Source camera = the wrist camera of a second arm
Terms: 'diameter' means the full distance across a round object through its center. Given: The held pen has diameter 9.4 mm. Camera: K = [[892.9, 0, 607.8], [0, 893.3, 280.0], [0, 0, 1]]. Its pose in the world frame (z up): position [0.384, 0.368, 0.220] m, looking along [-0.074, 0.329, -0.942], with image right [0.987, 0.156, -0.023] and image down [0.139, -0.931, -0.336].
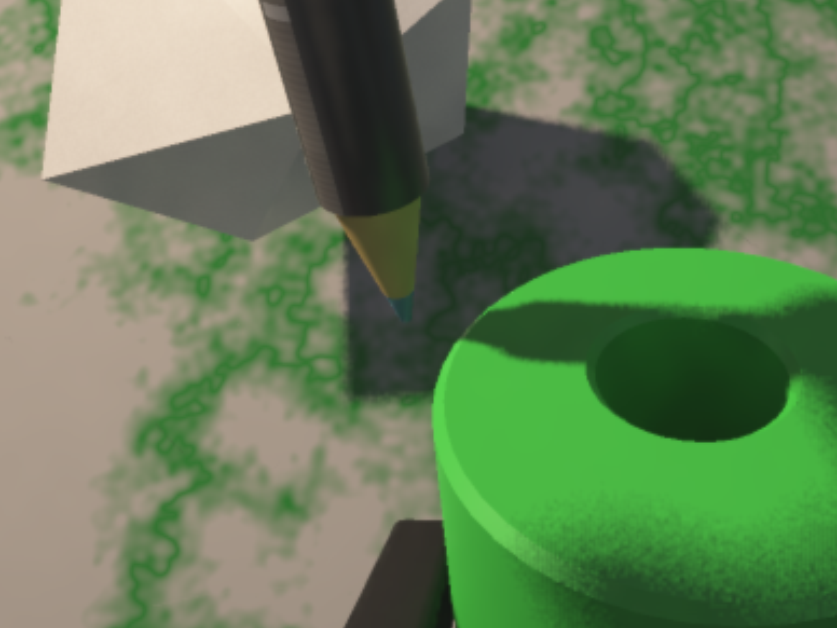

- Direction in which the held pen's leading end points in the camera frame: [0.05, 0.79, 0.62]
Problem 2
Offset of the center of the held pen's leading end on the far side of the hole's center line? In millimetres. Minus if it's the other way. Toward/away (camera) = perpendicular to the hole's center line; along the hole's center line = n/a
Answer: 7.8
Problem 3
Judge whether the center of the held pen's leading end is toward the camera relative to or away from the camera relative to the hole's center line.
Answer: Away
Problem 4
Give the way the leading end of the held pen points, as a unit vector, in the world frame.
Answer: [0.11, -0.52, -0.84]
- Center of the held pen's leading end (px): (406, 319)
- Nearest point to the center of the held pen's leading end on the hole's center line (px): (693, 365)
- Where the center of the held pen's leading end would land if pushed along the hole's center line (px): (406, 321)
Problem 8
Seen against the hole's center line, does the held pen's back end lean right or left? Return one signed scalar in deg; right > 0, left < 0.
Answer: -4
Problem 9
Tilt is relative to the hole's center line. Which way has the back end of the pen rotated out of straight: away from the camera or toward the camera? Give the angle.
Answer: Toward the camera, 4°
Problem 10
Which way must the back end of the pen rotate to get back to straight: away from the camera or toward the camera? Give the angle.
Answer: Away from the camera, 4°
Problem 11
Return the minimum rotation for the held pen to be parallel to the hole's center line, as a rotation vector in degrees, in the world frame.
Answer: [-5, 3, -2]
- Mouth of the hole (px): (692, 366)
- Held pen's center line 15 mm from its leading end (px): (372, 182)
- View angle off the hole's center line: 52°
